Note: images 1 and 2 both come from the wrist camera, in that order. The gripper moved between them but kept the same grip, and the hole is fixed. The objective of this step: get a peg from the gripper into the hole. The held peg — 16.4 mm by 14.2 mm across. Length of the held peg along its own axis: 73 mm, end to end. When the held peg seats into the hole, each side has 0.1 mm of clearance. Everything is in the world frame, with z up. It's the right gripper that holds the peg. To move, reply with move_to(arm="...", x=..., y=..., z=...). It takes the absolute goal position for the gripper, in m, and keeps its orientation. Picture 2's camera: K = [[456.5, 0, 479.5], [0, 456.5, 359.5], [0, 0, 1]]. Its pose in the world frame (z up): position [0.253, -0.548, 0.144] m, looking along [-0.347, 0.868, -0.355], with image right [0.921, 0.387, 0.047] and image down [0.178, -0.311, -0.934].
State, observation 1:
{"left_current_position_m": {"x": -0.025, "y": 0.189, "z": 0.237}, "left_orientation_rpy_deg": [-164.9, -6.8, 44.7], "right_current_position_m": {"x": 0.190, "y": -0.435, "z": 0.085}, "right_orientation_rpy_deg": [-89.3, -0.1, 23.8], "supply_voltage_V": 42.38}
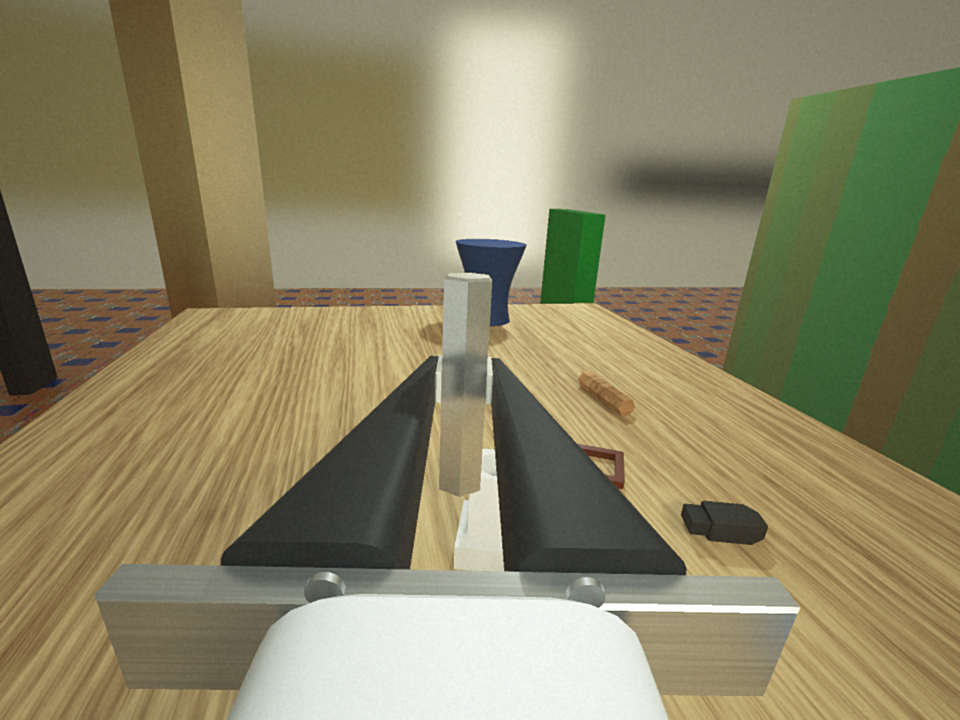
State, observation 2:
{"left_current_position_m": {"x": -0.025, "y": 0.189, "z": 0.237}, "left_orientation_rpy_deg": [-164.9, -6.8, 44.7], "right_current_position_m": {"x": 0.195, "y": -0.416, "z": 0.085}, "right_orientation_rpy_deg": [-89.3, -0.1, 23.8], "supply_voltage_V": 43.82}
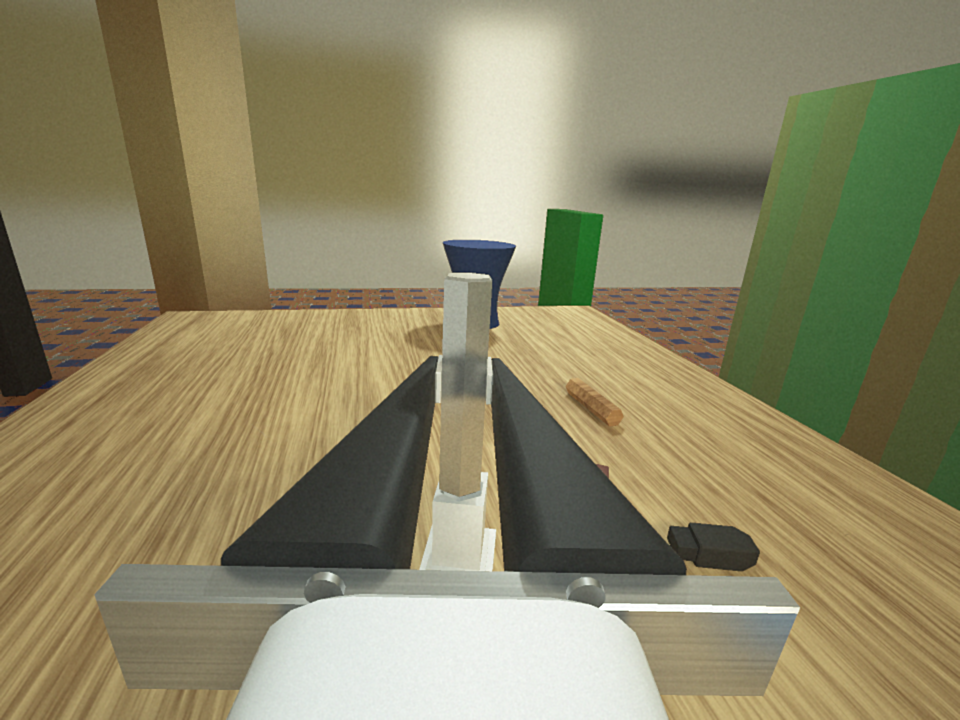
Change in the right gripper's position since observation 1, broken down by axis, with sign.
{"x": 0.005, "y": 0.019, "z": 0.000}
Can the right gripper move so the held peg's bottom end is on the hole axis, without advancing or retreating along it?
move_to(arm="right", x=0.194, y=-0.412, z=0.085)
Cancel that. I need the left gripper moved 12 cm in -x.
move_to(arm="left", x=-0.145, y=0.189, z=0.237)
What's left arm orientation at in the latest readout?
[-164.9, -6.8, 44.7]
